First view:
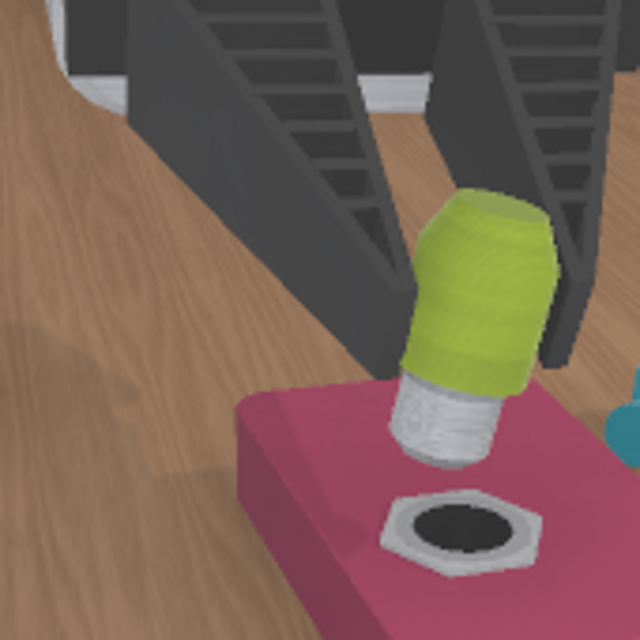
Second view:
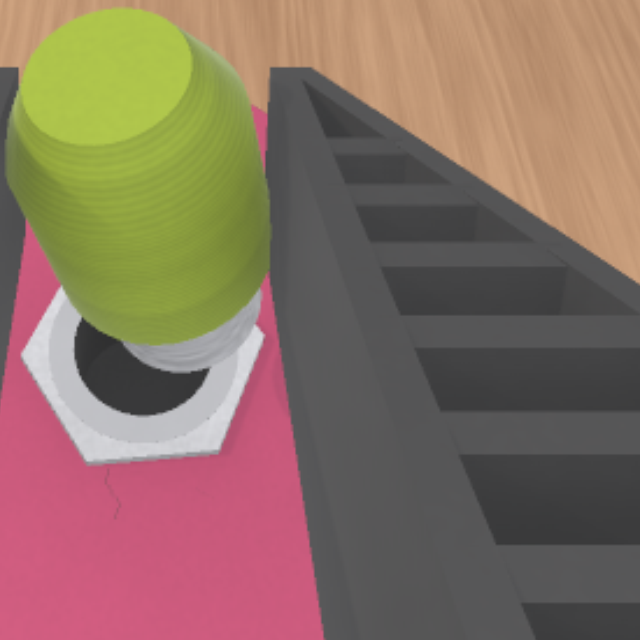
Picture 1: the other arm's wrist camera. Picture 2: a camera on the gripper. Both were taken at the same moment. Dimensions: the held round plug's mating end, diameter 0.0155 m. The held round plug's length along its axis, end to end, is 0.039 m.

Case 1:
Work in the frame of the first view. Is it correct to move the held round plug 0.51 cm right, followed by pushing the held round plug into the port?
Not yet. Tilt the held round plug's tail end 11° left and 4° towards the camera, pivoting on its tip. Then make that move, and push it straight in.
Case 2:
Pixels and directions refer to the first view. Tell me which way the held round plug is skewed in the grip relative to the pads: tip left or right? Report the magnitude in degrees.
left, 11°
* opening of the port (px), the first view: (463, 528)
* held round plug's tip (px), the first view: (435, 453)
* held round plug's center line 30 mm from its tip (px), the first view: (486, 263)
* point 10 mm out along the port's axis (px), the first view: (467, 470)
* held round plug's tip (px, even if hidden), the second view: (189, 307)
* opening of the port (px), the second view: (143, 345)
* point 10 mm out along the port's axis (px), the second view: (143, 301)
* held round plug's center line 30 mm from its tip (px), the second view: (128, 137)
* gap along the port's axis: 1.24 cm
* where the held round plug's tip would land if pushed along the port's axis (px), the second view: (185, 362)
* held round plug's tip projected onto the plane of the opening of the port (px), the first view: (430, 524)
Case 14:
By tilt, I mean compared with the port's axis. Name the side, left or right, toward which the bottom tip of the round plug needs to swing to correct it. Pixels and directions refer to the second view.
left
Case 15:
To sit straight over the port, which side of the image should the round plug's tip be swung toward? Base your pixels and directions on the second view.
Left
